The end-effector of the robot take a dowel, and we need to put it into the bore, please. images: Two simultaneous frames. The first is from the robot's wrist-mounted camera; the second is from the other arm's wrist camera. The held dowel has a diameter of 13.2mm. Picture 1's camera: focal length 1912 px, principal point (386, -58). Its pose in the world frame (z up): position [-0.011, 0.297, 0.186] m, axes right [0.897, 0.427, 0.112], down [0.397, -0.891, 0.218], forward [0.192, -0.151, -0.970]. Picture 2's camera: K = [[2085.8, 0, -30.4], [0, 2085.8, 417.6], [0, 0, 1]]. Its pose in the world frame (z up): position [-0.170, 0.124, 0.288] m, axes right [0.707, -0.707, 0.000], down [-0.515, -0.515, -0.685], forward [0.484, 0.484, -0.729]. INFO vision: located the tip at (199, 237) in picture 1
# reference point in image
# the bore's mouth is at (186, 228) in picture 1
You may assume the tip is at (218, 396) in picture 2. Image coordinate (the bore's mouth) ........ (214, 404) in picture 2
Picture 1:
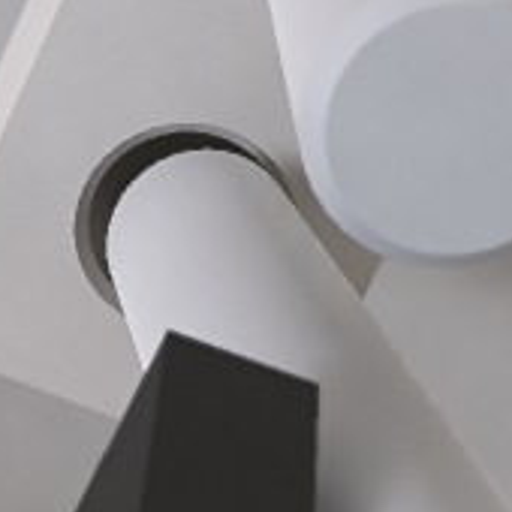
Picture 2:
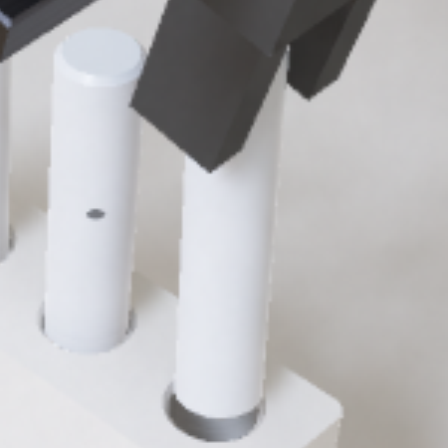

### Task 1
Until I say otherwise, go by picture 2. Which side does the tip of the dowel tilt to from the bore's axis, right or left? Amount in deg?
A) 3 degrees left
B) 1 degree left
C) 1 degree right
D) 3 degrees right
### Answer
D
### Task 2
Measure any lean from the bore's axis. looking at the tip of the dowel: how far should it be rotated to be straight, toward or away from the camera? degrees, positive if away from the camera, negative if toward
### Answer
+8°
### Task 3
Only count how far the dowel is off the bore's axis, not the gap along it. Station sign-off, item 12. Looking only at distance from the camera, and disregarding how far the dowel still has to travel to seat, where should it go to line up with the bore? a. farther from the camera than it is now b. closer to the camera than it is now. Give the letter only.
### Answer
b
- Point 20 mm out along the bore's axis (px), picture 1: (189, 348)
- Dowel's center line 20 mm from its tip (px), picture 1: (249, 333)
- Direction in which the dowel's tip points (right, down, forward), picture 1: [-0.24, -0.14, 0.96]
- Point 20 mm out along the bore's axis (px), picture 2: (225, 309)
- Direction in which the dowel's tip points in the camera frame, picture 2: [0.03, 0.79, 0.62]
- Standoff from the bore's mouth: 1 mm
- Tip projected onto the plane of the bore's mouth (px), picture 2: (217, 400)
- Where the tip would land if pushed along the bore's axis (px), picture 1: (199, 232)
